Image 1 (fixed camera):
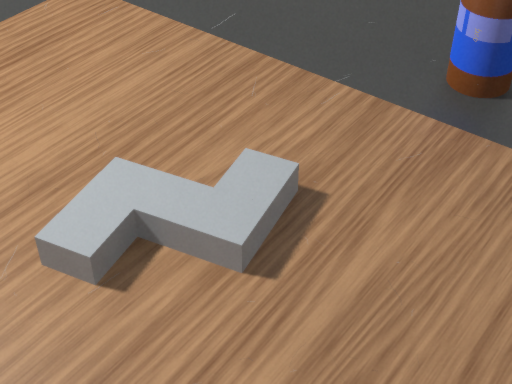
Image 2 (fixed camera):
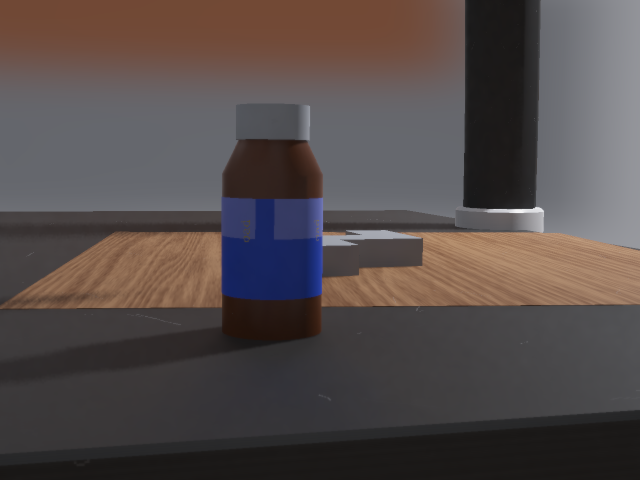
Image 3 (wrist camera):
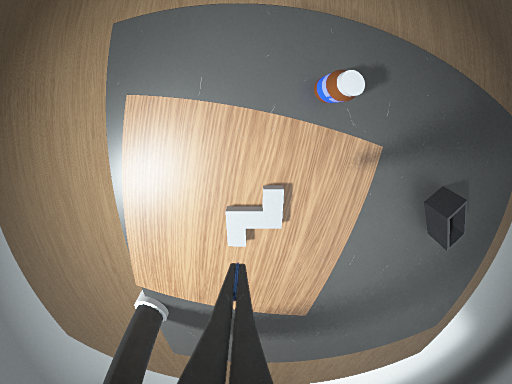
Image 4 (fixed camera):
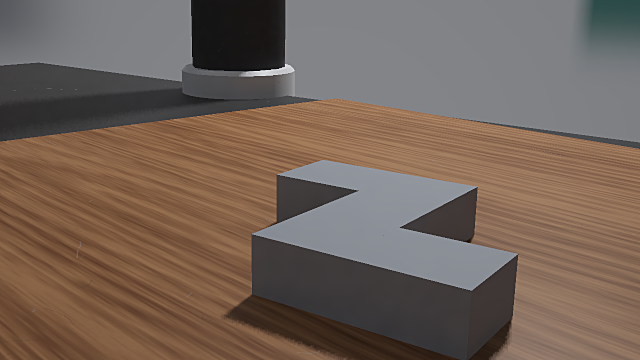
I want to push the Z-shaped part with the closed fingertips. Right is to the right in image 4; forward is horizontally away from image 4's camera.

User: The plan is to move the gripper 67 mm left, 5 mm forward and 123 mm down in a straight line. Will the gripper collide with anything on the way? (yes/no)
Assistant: no
